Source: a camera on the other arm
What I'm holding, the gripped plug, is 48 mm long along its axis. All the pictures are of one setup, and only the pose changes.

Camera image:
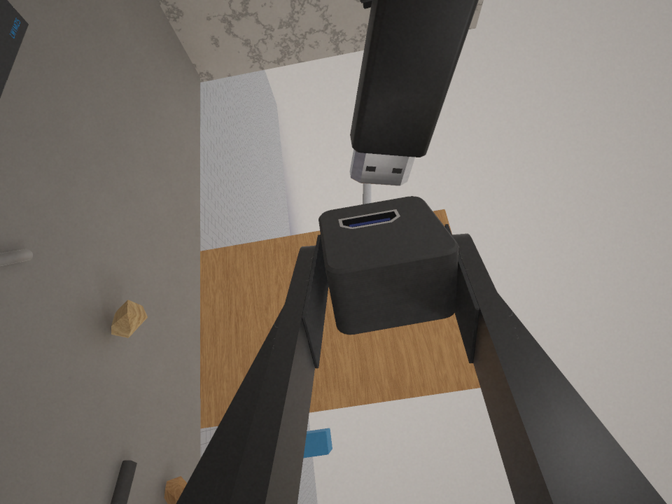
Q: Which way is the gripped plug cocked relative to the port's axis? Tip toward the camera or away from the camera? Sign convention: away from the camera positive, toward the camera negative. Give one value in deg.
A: +13
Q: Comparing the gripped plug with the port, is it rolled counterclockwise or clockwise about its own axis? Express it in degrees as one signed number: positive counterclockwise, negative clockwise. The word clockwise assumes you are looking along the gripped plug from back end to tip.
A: -3
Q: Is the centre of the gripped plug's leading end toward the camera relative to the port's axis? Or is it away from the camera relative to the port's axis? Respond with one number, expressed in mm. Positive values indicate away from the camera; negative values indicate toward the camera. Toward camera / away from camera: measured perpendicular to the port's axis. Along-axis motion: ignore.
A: -3.4
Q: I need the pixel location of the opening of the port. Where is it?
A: [369, 219]
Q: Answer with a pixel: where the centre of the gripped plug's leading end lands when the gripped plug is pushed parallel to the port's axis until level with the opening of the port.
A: [382, 224]

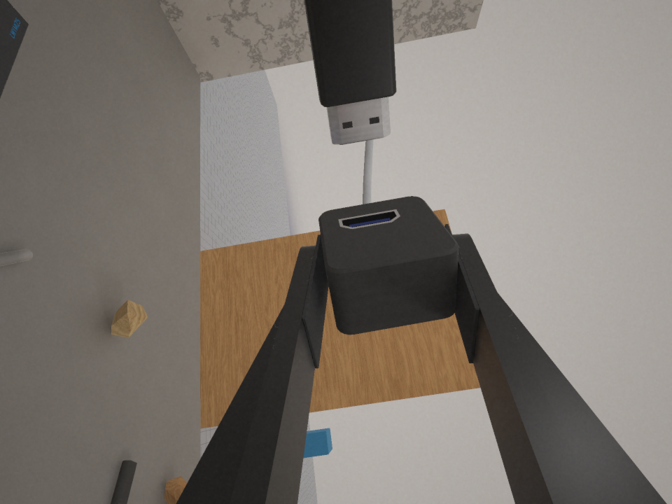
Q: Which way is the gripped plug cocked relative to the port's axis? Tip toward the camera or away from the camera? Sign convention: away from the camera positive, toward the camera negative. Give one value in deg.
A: 0
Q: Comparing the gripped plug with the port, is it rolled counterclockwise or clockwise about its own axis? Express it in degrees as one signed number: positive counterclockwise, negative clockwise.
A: 0
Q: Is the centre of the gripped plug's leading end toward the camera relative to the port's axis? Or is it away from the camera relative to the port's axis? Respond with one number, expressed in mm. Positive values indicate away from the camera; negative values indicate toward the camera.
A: 0.0
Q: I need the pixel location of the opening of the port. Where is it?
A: [369, 219]
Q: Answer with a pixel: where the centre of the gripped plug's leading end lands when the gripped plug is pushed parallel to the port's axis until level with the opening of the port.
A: [369, 219]

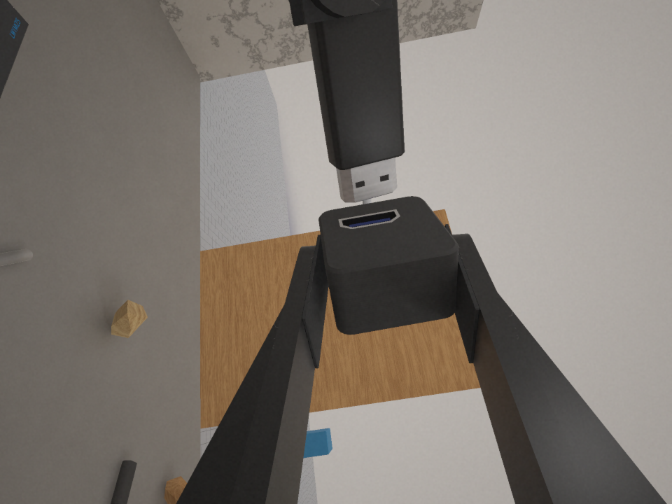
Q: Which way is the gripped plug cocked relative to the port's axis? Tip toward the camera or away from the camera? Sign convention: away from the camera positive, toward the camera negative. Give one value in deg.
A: -2
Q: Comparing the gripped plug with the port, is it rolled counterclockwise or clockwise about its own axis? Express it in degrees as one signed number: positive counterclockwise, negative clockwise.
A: +12
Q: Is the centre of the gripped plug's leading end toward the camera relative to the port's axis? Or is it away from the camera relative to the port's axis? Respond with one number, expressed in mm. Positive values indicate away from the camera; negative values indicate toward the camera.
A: -4.5
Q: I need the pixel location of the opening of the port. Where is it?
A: [369, 219]
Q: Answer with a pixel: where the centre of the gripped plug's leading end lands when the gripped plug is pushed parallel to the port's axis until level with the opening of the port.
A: [373, 227]

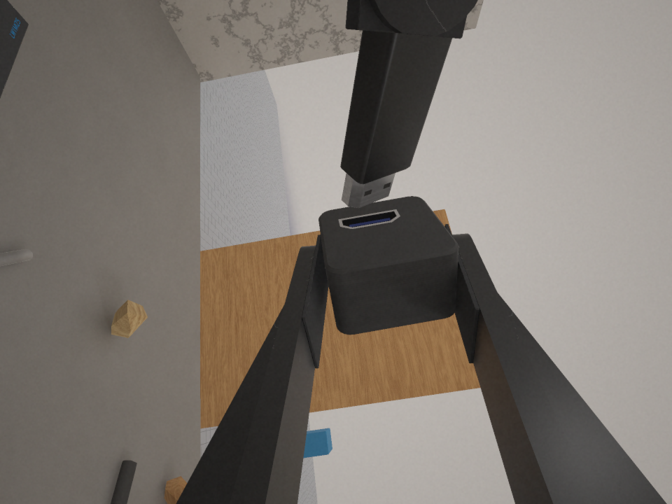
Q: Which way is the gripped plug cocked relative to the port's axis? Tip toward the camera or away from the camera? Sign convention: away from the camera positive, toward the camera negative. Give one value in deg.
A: +15
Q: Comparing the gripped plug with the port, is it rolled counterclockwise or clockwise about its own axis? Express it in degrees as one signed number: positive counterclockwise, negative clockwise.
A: +30
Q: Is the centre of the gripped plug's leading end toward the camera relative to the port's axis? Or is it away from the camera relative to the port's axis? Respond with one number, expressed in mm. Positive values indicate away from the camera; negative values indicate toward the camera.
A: -2.1
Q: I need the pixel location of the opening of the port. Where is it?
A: [369, 219]
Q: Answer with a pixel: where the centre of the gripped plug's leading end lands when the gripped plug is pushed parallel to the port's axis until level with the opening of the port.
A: [371, 223]

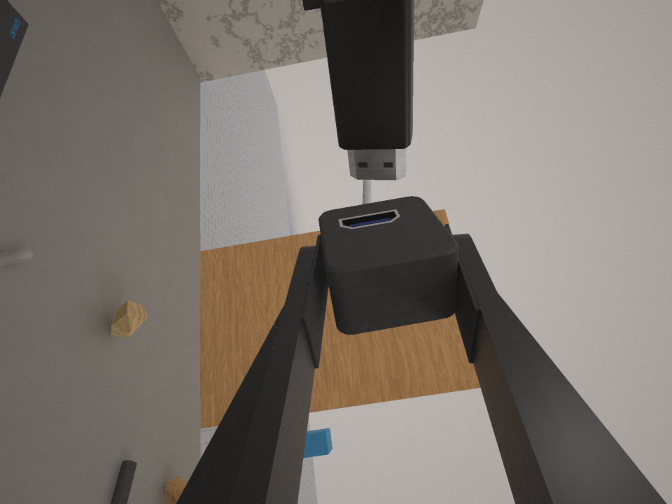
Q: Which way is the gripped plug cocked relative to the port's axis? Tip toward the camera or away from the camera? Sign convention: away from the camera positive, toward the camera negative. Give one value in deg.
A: +9
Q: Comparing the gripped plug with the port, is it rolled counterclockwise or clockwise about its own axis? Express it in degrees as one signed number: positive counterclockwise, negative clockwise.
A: -21
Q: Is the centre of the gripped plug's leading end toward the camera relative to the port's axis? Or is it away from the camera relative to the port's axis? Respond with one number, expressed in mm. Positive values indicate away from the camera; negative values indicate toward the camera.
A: +0.5
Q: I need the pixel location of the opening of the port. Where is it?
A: [369, 219]
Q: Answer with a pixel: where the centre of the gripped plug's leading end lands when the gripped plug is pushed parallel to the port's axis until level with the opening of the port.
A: [381, 217]

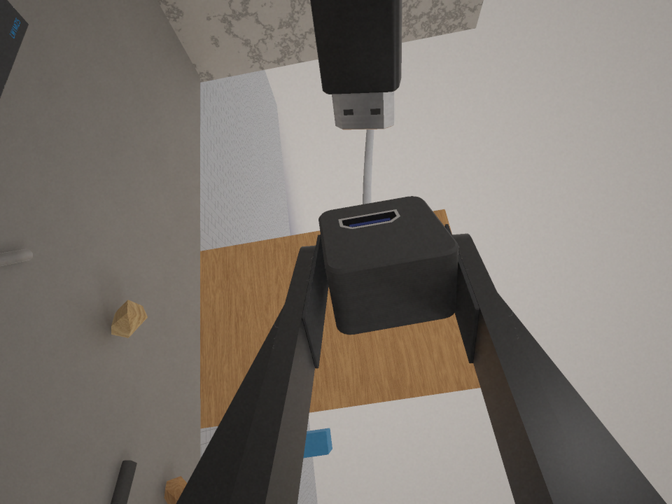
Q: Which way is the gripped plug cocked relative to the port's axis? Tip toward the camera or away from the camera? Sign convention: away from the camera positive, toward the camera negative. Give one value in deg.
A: +11
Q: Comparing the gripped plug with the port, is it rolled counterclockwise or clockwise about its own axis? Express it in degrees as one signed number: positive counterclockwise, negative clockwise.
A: -20
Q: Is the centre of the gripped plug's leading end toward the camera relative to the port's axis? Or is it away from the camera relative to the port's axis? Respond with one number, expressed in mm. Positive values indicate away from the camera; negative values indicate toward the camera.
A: +1.8
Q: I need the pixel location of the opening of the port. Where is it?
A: [369, 219]
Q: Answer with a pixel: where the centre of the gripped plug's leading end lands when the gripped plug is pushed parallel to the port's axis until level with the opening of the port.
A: [373, 216]
